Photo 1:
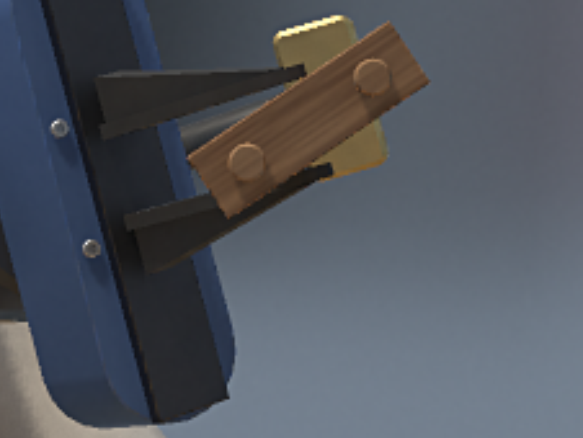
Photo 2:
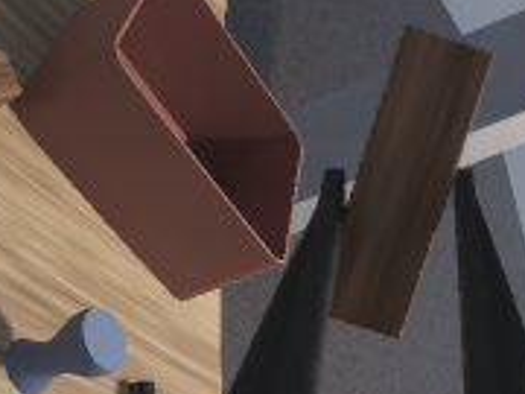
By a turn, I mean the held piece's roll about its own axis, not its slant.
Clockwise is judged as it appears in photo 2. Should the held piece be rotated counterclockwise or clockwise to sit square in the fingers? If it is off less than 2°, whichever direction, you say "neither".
Counterclockwise
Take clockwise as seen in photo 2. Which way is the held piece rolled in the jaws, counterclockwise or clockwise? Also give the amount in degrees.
Clockwise, 18°
